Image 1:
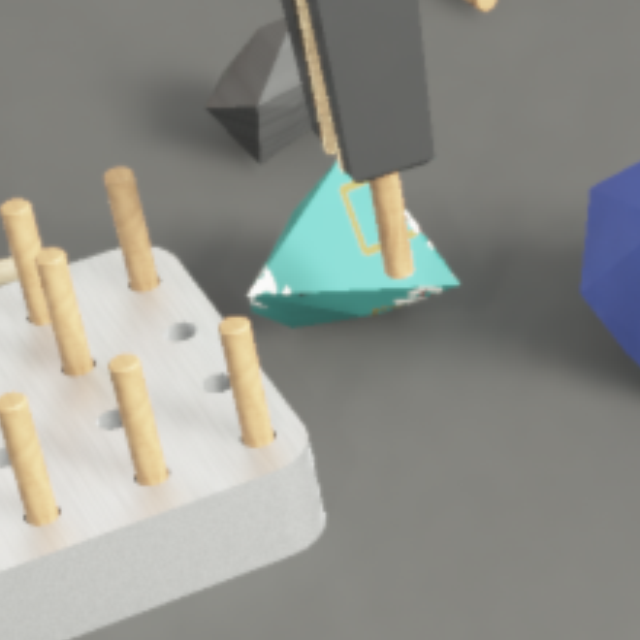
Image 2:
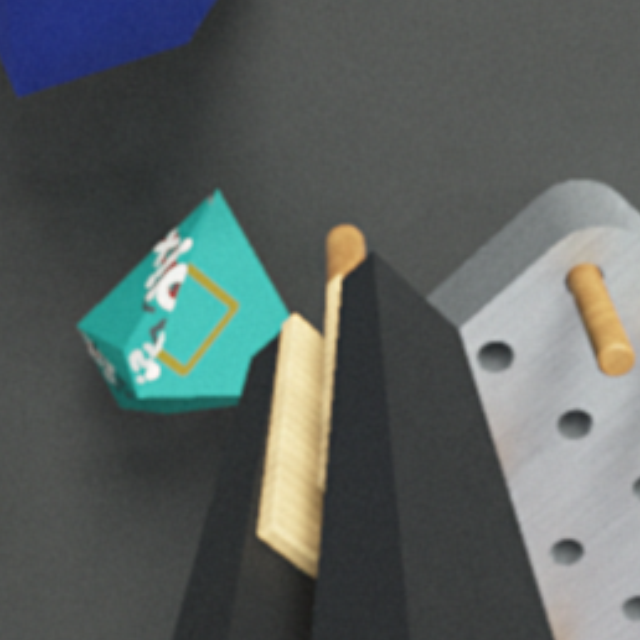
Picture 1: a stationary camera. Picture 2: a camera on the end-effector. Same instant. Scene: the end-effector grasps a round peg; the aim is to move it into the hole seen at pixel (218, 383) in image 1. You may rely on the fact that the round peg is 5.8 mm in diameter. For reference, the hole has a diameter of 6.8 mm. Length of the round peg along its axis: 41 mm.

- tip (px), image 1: [399, 272]
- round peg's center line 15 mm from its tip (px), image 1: [388, 210]
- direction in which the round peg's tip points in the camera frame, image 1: [0.01, 0.77, 0.64]
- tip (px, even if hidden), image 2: [344, 241]
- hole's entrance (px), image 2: [495, 357]
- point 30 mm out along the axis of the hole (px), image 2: [517, 459]
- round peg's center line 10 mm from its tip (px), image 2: [346, 269]
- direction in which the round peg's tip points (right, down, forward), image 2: [-0.05, -0.40, 0.92]
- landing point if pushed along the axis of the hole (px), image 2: [345, 207]
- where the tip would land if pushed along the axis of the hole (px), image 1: [408, 325]
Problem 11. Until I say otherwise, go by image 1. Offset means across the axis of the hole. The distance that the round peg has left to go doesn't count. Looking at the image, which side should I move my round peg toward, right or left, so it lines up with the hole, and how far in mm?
Left, 38.6 mm
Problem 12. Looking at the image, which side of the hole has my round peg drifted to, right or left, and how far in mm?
Right, 38.6 mm
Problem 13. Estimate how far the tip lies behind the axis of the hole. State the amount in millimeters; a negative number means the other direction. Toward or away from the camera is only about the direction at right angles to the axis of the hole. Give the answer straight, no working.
7.9
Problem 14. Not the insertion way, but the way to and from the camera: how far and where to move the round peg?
7.9 mm closer to the camera
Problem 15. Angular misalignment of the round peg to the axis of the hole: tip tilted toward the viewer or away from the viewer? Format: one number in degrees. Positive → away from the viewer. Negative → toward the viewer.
2
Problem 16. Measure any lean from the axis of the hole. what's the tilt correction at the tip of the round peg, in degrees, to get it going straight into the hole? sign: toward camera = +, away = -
+2°
